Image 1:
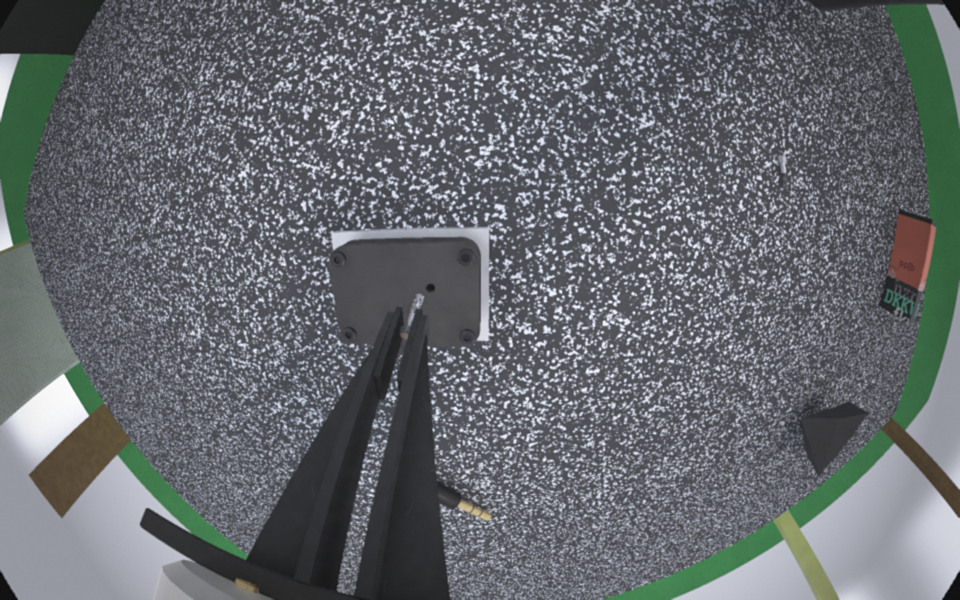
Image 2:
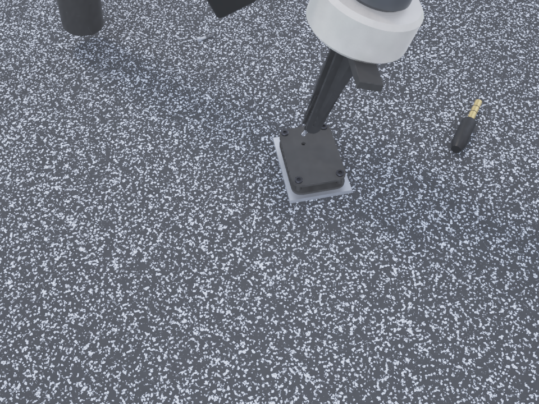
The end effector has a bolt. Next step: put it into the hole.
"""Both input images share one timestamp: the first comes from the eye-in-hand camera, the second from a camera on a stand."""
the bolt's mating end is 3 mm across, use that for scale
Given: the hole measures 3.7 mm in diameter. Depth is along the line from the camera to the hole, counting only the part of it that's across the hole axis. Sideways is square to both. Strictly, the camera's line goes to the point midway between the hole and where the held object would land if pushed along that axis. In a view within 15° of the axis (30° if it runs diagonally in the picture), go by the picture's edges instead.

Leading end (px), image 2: (302, 134)
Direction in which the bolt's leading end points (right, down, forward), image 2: [-0.48, 0.49, 0.73]
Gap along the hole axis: 12.9 mm
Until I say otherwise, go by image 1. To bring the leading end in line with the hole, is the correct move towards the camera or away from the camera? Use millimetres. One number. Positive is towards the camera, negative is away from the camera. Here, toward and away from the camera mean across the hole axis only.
-0.2
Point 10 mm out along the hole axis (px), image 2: (303, 135)
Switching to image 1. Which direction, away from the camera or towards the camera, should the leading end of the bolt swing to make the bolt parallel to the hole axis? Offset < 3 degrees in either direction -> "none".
Away
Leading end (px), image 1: (419, 296)
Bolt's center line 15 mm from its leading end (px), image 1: (408, 329)
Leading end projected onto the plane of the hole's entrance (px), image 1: (426, 285)
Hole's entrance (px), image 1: (430, 288)
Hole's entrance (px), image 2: (303, 143)
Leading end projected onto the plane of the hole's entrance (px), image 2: (302, 145)
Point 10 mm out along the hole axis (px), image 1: (426, 296)
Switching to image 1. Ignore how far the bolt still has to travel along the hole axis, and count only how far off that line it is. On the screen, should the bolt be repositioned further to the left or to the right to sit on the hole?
It should be repositioned further to the right.
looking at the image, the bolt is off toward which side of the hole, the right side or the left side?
the left side
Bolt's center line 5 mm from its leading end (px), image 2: (306, 131)
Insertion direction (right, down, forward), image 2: [0.02, 0.59, 0.80]
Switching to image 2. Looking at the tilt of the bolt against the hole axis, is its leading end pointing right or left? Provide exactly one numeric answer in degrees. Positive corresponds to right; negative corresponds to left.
-30
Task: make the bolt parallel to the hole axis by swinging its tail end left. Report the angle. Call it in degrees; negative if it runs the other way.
30
